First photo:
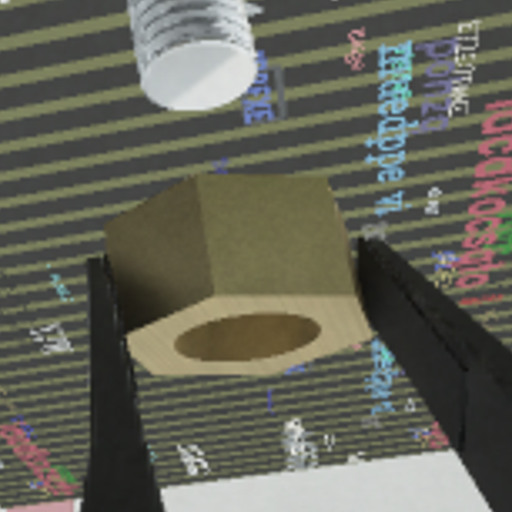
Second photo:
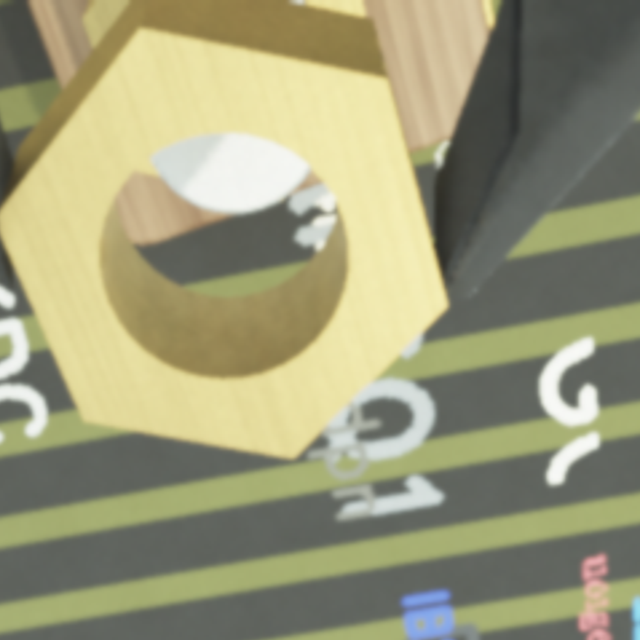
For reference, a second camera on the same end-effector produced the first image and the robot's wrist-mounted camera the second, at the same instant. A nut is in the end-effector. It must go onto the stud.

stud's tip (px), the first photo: x=199, y=79
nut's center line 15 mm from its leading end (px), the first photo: x=241, y=307
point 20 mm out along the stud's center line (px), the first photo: x=217, y=165
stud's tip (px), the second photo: x=233, y=119
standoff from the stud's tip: 32.4 mm
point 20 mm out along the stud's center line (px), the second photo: x=233, y=163
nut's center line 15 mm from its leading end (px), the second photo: x=225, y=241
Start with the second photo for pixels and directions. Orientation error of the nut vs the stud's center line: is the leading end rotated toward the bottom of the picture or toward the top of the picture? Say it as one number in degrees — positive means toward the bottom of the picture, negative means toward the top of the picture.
-4
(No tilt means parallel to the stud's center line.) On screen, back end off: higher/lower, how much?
Lower, 4°
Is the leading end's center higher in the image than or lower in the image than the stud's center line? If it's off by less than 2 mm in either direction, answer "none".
none
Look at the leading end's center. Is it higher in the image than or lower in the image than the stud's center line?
higher
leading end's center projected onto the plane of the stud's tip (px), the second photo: x=228, y=113
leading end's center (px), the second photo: x=227, y=187
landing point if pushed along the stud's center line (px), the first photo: x=197, y=77
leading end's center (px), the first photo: x=226, y=224
